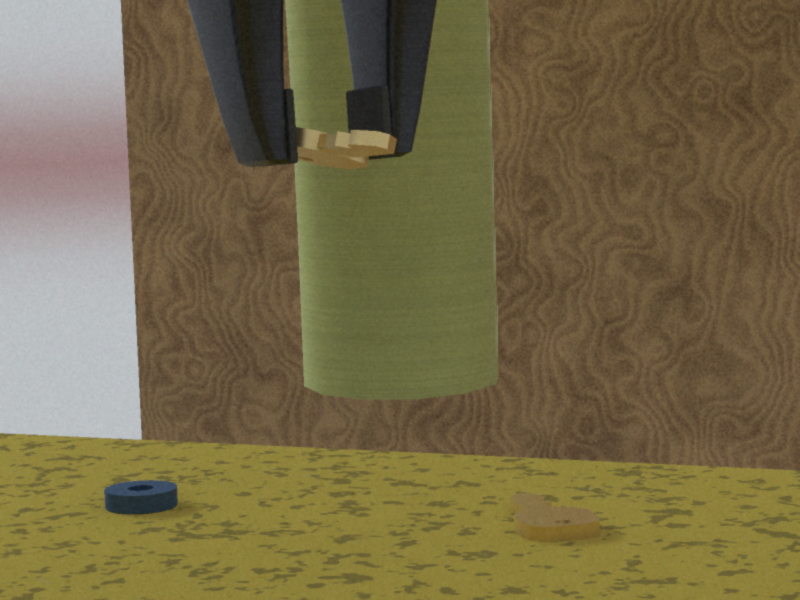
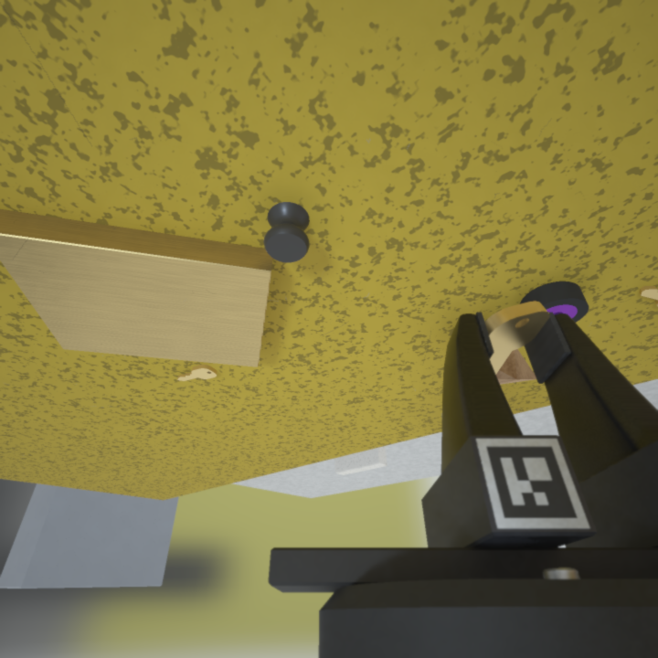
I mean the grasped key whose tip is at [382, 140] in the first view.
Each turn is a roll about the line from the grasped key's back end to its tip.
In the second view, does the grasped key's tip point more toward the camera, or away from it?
away

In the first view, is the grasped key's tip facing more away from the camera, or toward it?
toward

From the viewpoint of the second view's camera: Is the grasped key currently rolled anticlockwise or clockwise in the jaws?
anticlockwise
